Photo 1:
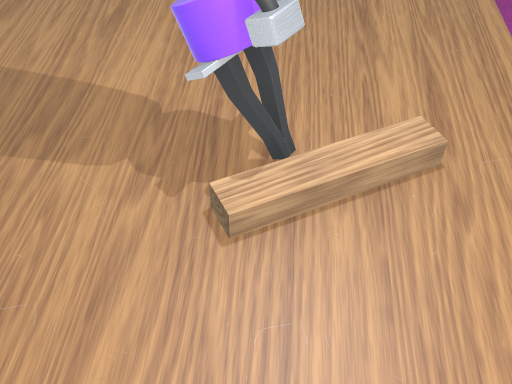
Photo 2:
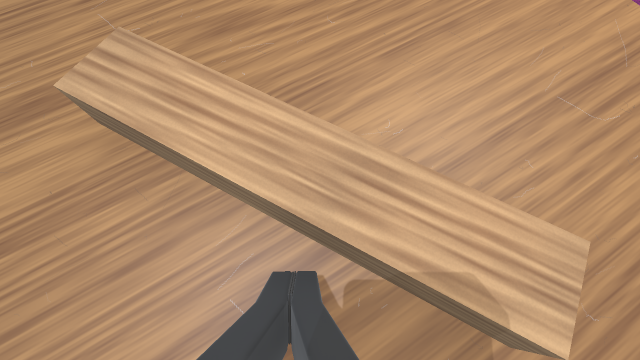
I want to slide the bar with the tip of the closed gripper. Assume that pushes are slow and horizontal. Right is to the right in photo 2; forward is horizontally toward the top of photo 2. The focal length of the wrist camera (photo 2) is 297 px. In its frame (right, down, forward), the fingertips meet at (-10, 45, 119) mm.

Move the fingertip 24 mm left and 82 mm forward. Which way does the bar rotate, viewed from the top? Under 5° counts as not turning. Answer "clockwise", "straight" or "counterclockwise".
clockwise

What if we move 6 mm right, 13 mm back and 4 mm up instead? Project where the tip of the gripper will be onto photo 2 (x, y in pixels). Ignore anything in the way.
(309, 330)
